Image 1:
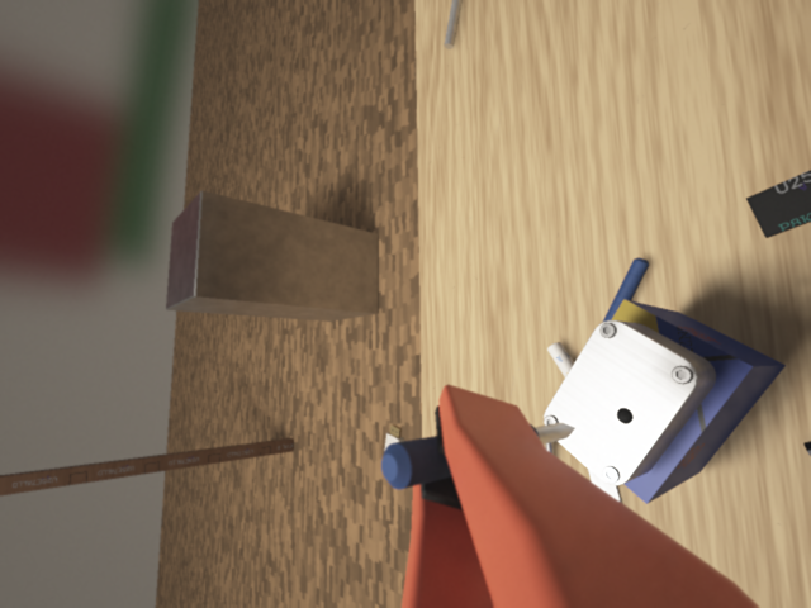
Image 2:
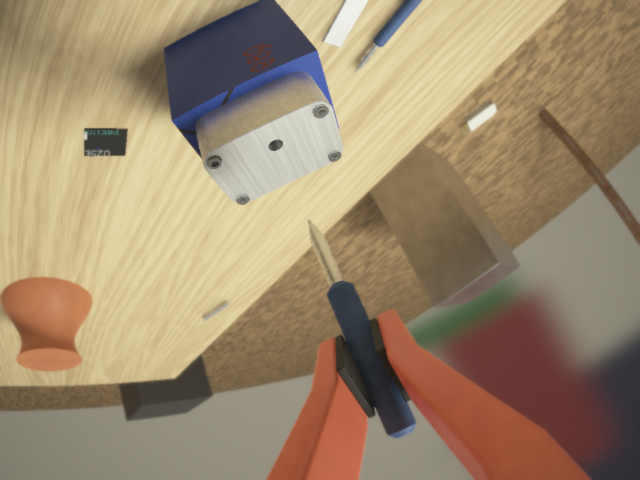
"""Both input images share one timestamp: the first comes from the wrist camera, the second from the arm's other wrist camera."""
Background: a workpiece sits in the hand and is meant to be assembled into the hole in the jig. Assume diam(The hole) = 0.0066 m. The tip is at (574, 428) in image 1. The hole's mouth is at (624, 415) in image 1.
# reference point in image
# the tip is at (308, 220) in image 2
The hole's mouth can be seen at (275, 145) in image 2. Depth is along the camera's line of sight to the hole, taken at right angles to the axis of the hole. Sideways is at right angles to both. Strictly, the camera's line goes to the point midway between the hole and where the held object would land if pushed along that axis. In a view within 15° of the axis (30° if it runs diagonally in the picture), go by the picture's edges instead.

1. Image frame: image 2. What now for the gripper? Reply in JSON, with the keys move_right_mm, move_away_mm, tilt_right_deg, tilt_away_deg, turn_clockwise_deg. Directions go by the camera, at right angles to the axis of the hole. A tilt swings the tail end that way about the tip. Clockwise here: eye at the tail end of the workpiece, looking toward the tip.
{"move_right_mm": 0.0, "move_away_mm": 0.7, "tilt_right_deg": 0, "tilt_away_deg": 0, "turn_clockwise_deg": 0}
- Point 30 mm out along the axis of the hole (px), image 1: (589, 423)
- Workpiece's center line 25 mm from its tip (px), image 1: (532, 437)
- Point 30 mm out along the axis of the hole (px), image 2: (298, 197)
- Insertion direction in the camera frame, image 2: [-0.36, -0.81, 0.47]
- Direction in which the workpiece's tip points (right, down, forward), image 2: [-0.36, -0.81, 0.47]
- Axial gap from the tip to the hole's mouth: 41.6 mm
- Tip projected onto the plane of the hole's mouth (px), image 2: (275, 144)
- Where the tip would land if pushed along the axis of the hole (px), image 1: (626, 417)
